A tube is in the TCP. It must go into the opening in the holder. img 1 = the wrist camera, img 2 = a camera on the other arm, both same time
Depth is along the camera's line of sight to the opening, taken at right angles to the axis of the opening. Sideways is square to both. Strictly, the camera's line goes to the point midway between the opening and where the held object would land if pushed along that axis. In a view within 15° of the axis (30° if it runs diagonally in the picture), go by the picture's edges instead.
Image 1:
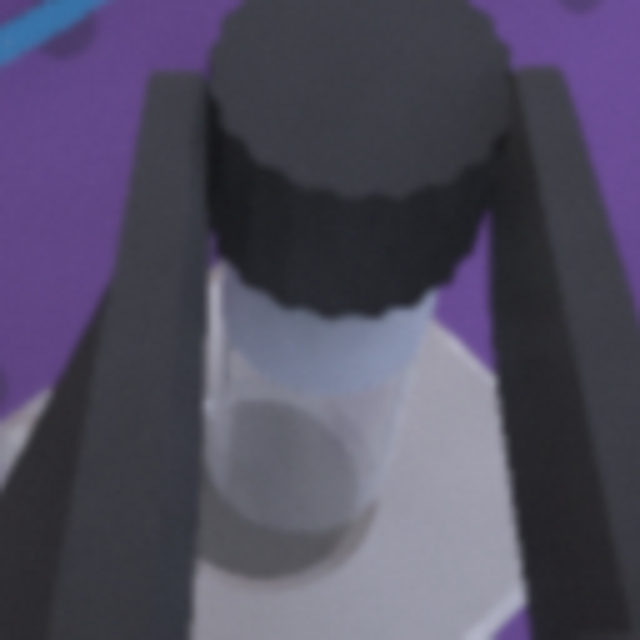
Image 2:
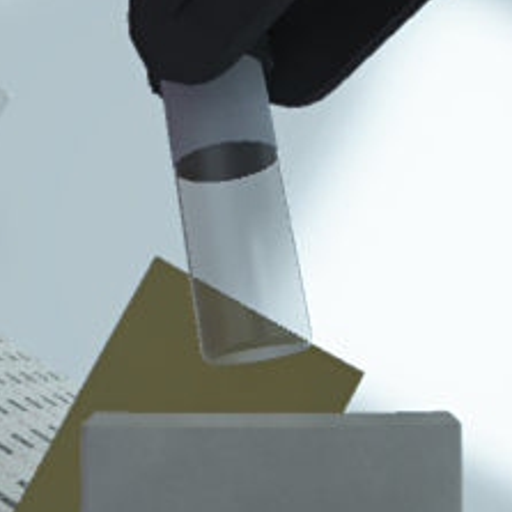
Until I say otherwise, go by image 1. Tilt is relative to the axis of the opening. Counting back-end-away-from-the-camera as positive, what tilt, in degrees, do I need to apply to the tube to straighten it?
-6 degrees
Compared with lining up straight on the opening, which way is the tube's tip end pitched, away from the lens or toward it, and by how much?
Toward the lens, 6°
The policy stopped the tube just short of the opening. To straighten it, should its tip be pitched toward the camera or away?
Its tip should be pitched away from the camera.
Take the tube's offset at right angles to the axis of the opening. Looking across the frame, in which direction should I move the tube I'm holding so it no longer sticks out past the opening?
To the left.
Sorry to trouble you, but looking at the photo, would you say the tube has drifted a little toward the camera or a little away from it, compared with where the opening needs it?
away
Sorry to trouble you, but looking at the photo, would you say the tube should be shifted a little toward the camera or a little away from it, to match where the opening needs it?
toward
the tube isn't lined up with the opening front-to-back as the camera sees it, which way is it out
back, away from the camera
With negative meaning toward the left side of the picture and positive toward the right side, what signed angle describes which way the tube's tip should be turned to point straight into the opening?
-8°
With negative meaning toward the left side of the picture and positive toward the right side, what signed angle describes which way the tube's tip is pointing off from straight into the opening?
+8°
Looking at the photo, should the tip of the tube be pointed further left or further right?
It should be pointed further left.
